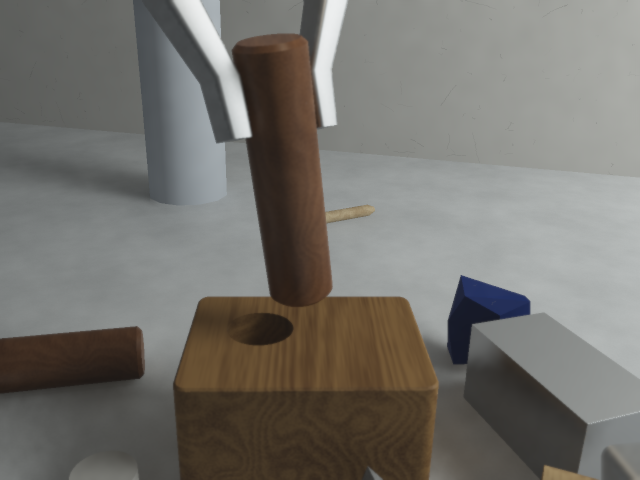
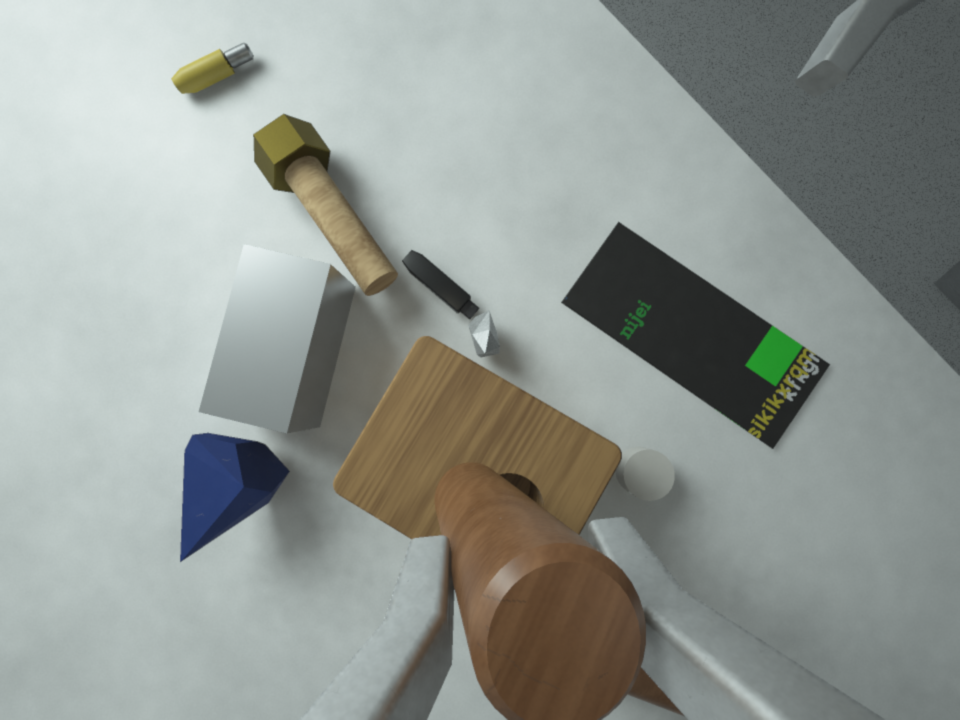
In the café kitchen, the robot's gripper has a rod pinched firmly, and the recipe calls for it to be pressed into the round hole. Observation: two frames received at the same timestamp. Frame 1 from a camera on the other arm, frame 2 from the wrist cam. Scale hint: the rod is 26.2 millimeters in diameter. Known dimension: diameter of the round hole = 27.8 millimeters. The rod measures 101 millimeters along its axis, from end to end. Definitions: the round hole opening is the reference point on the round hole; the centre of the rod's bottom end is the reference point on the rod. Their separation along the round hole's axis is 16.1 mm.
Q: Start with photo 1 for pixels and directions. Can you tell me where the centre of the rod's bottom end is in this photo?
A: (301, 292)
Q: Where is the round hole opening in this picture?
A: (260, 328)
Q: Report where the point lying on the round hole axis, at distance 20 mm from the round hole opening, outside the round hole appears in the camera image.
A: (259, 285)
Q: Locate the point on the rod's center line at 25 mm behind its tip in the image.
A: (294, 238)
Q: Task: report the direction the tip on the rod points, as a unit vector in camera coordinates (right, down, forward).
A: [0.10, 0.89, 0.45]
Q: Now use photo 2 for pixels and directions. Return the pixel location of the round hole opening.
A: (509, 508)
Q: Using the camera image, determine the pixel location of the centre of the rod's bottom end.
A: (469, 497)
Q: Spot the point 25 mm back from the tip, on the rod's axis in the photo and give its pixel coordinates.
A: (480, 514)
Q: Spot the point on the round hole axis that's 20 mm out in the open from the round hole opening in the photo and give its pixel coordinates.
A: (513, 522)
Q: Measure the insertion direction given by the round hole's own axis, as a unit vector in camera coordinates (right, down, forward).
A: [0.02, 0.07, 1.00]
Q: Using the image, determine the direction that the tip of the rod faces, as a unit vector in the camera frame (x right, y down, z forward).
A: [-0.13, 0.09, 0.99]
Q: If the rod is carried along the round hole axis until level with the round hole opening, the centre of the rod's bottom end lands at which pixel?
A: (470, 488)
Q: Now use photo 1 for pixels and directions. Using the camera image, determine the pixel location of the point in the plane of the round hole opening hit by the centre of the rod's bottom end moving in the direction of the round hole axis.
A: (301, 326)
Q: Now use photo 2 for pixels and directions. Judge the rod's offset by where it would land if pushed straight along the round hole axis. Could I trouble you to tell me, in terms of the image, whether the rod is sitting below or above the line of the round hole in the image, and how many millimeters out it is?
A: Above, 7.5 mm
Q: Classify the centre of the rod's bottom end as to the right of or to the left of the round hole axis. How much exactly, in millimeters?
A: left, 15.5 mm
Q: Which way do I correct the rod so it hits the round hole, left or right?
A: right
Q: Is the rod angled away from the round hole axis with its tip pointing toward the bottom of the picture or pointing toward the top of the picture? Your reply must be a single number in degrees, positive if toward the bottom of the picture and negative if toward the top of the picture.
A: 1
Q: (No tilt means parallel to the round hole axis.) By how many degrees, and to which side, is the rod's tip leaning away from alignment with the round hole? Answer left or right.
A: 9 degrees, left
